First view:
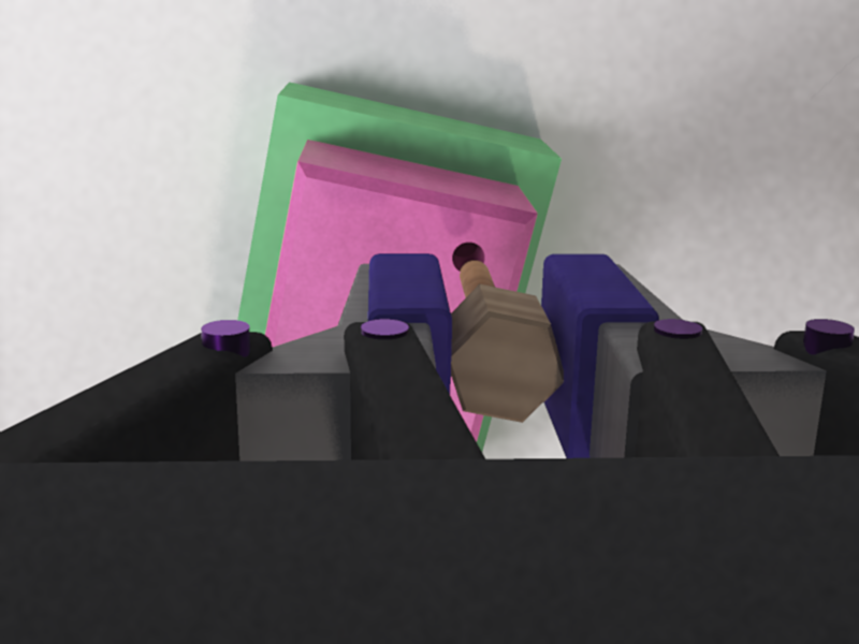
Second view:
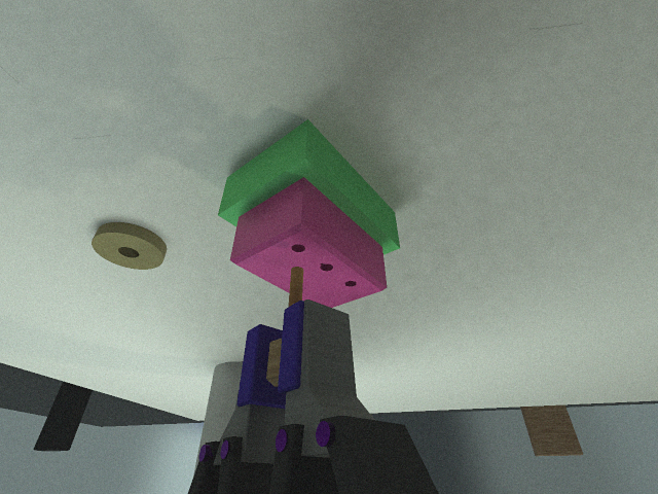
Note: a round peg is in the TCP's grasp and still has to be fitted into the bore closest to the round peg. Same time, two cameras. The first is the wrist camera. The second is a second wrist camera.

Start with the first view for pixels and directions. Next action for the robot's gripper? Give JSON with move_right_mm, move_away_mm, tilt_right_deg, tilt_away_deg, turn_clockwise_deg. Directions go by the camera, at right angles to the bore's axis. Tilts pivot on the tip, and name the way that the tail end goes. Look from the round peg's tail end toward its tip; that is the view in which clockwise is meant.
{"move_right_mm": 0.0, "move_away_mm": -0.1, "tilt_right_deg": 0, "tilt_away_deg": 0, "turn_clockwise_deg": 0}
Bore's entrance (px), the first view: (468, 257)
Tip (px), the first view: (474, 275)
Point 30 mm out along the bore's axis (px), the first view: (488, 316)
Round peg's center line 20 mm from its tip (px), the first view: (488, 316)
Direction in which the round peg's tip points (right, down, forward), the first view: [-0.05, -0.32, 0.95]
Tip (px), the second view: (297, 269)
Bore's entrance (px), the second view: (298, 248)
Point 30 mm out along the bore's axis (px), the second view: (293, 322)
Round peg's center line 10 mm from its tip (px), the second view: (295, 294)
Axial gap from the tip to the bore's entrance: 9.7 mm
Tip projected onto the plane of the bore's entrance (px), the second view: (298, 248)
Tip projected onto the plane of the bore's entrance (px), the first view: (468, 258)
